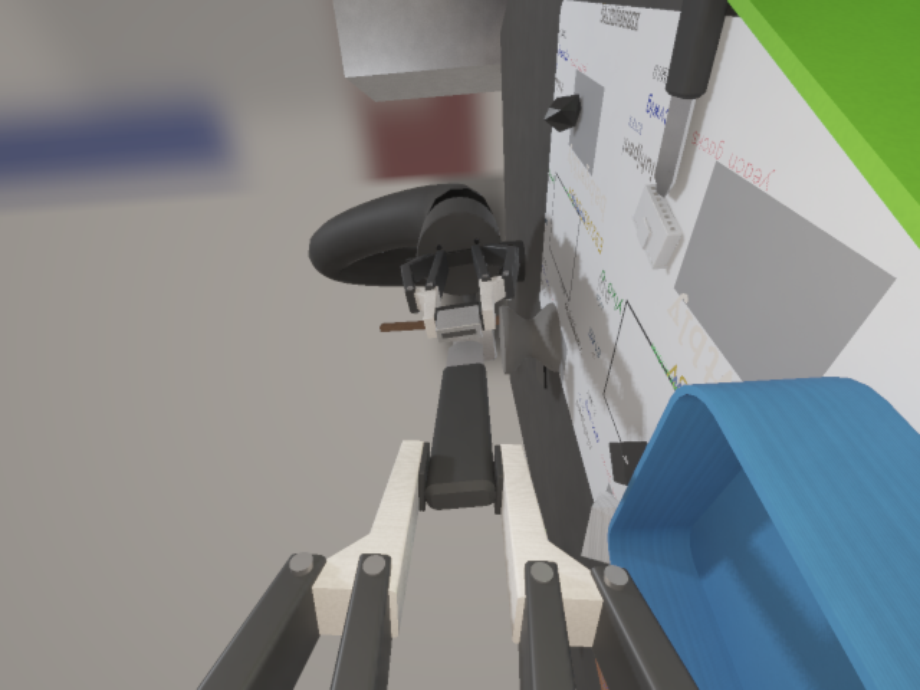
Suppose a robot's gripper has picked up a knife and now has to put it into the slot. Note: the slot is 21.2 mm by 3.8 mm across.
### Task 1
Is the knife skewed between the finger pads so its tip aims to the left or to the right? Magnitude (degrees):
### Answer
0 degrees
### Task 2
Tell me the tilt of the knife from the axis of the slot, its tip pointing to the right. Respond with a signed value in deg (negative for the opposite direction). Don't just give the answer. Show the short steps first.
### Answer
Tip at (465, 341)
50 mm back along its center line: (464, 382)
If it were straight, that would be at (467, 398)
The difference has a component of 2.6 px to the left
At about 2.19 px/mm, that's 2.6 / 2.19 = 1.2 mm
Its rear end leans asin(1.2 / 50) = 1° that way, so its tip points to the right
So: 1
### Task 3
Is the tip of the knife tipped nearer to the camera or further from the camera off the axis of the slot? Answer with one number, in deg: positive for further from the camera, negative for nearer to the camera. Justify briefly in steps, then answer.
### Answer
Tip at (465, 341)
50 mm back along its center line: (464, 382)
If it were straight, that would be at (467, 398)
The difference has a component of 14.9 px nearer to the camera
At about 1.72 px/mm, that's 14.9 / 1.72 = 8.7 mm
Its rear end leans asin(8.7 / 50) = 10° that way, so its tip points further from the camera
So: 10
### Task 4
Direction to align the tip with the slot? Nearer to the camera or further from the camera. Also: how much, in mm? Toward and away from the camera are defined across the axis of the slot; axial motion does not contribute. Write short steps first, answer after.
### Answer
Tip at (465, 341), slot at (459, 333)
Gap along the axis ≈ 15.5 mm
Pushed straight in, it lands at (465, 328)
Its miss has a component of 5.8 px nearer to the camera
Scale that way ≈ 1.44 px/mm
Offset = 5.8 / 1.44 = 4.0 mm
So: 4.0 mm further
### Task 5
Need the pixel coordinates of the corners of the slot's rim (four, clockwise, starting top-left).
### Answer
(441, 333), (475, 328), (476, 334), (442, 338)
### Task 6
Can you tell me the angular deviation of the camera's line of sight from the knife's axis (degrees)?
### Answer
22
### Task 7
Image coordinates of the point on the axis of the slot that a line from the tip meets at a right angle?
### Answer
(458, 347)
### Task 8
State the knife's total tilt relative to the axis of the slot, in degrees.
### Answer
10
